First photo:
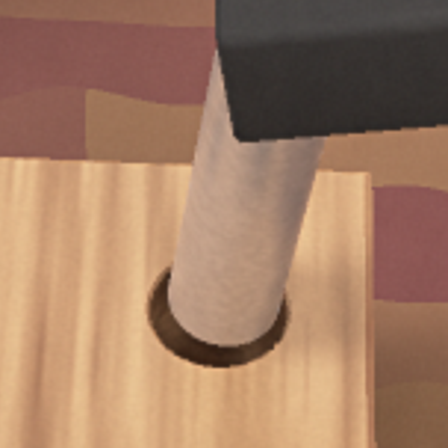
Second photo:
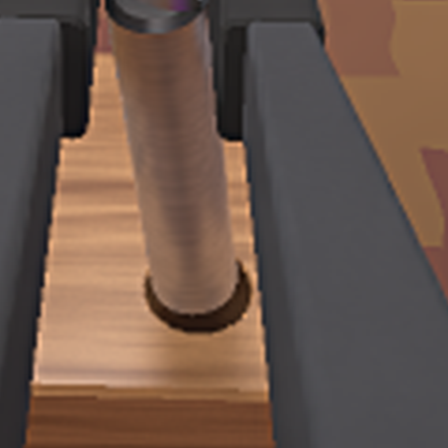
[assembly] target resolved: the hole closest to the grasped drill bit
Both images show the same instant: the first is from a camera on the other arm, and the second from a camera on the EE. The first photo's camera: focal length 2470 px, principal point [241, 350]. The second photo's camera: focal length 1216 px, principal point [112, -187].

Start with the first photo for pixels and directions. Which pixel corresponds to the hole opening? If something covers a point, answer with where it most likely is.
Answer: [218, 308]
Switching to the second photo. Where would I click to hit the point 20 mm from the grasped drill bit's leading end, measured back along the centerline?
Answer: [181, 184]
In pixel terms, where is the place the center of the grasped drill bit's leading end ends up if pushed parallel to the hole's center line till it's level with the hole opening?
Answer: [194, 289]
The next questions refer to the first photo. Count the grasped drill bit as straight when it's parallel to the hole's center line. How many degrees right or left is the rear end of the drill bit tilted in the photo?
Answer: 5° right.
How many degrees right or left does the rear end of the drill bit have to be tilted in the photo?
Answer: 5° left.
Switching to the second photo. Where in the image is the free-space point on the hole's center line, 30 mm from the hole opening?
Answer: [198, 121]
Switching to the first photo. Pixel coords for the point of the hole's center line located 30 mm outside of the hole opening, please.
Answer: [228, 119]
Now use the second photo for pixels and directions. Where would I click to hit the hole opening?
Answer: [198, 287]
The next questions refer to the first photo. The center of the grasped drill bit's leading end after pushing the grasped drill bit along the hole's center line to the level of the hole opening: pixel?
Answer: [222, 312]
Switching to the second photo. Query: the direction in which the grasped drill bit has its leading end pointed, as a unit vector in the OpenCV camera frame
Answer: [0.12, 0.83, 0.55]
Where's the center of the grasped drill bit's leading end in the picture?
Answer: [194, 280]
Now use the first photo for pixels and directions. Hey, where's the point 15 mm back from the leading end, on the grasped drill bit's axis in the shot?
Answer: [241, 223]
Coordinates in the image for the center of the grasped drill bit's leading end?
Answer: [222, 302]
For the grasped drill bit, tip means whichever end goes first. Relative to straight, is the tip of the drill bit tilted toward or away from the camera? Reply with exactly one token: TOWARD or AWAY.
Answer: AWAY
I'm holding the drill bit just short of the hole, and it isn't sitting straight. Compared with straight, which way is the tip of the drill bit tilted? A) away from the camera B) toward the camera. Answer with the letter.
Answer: A
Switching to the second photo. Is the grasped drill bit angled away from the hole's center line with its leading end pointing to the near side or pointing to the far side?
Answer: far side
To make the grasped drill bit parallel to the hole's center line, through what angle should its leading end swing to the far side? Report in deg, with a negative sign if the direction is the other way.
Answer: -5
